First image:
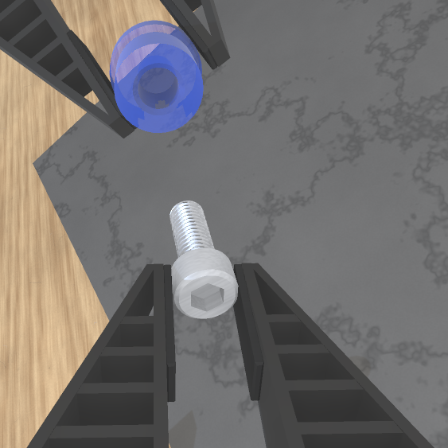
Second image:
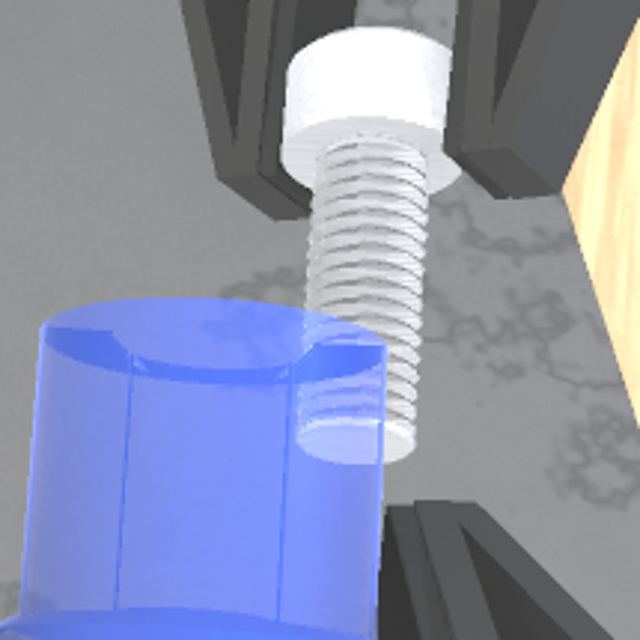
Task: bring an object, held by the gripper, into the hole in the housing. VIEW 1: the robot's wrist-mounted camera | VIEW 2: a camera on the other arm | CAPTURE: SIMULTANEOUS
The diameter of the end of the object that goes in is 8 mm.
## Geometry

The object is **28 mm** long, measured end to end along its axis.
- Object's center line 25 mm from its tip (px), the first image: (204, 286)
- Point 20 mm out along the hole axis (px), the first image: (163, 116)
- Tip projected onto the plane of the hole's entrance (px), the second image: (354, 456)
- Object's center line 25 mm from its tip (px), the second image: (375, 108)

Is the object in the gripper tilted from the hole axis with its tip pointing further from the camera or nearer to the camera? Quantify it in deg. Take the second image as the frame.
Nearer, 9°

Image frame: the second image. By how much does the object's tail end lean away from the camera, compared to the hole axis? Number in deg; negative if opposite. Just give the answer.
9
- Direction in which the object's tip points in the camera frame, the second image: [-0.11, 0.92, -0.37]

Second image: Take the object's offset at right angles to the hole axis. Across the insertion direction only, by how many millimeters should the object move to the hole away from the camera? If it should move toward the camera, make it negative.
-27.5 mm

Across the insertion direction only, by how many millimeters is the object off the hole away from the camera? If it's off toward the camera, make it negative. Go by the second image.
+27.5 mm
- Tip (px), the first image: (186, 214)
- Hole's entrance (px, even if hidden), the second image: (212, 344)
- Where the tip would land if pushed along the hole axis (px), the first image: (186, 212)
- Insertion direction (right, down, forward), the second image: [-0.08, 0.97, -0.22]
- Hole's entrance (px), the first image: (158, 89)
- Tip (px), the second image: (354, 445)

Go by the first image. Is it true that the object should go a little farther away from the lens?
No
